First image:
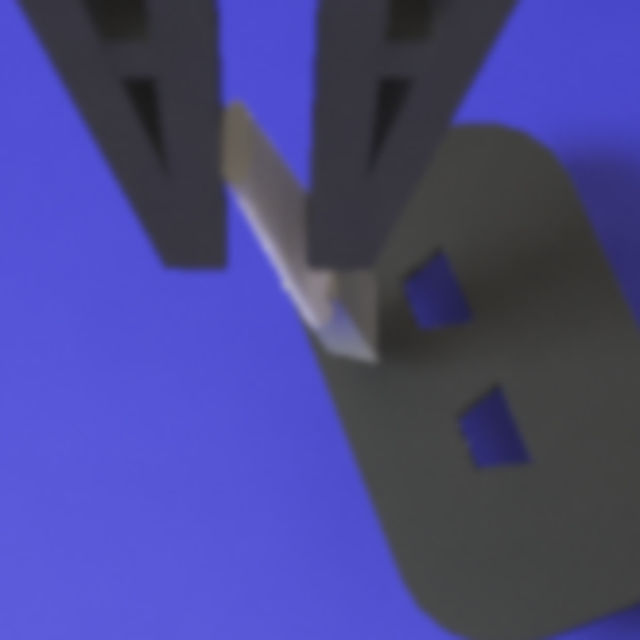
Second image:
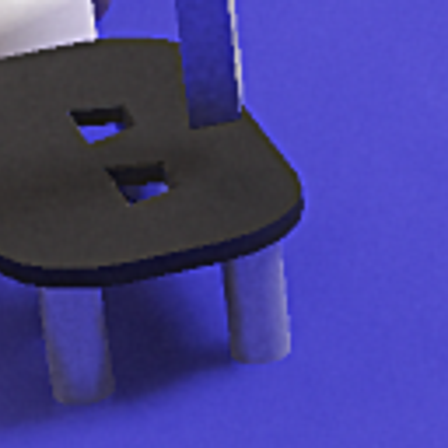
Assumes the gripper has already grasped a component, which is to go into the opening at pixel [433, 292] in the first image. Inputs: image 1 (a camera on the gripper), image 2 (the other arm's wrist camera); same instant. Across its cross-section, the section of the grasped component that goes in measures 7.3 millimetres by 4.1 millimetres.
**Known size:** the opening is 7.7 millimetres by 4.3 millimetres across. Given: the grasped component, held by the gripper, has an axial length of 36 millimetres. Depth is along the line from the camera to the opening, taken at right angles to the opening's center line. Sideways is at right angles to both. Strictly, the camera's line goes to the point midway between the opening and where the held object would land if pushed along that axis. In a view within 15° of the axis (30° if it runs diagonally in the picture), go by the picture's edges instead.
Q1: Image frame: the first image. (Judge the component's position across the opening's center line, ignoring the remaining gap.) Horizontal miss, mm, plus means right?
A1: -7.2 mm
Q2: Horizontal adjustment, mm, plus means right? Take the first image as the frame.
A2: 7.2 mm
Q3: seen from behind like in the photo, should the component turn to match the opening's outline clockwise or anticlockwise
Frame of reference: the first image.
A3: anticlockwise
